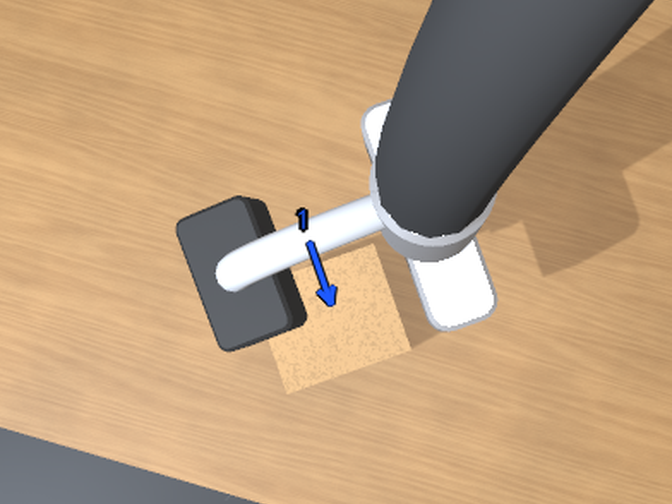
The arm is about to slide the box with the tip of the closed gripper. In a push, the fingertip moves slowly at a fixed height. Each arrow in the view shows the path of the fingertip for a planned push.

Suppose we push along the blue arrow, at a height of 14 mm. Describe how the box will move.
It slides along with almost no turn.
